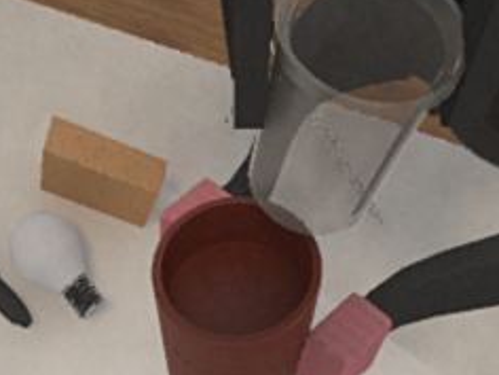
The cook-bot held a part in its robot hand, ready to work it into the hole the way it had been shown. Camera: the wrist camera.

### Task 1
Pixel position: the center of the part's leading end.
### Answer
[310, 181]

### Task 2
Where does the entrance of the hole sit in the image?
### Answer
[236, 267]

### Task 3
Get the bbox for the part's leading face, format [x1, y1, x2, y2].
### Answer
[249, 129, 372, 235]

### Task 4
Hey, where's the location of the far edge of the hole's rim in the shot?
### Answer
[243, 203]

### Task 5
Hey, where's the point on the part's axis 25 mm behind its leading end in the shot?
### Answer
[361, 55]

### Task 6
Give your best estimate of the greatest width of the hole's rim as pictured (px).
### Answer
153 px

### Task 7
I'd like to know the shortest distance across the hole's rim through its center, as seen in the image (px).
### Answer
132 px

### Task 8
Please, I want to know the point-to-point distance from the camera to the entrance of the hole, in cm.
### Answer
13.8 cm

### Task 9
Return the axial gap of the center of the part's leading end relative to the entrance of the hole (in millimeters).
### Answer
9.6 mm

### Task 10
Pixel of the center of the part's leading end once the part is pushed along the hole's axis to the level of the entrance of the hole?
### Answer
[305, 216]

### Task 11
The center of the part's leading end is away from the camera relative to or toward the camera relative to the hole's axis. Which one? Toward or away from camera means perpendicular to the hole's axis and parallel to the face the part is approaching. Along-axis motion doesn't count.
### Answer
Away

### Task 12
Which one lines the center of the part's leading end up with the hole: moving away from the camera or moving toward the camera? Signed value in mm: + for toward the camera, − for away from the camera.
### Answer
11.9

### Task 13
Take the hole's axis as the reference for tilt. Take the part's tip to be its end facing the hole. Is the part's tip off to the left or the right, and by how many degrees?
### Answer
The left, 10°

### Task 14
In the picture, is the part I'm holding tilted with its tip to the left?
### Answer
Yes

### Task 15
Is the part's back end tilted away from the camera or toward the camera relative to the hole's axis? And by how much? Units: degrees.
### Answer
Away, 1 degree

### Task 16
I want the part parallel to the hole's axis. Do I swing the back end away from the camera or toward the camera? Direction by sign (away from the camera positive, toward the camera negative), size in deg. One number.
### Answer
-1
